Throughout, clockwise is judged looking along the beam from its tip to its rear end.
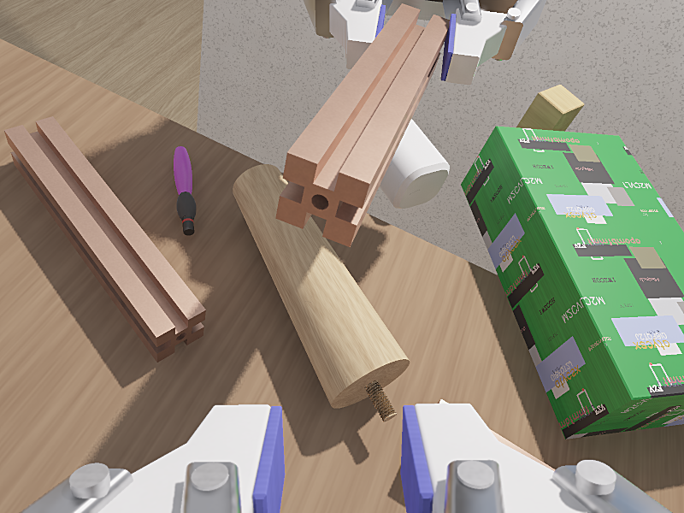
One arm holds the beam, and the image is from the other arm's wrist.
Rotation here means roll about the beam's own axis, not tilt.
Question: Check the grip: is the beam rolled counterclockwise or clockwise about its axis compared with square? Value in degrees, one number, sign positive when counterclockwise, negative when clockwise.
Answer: -8
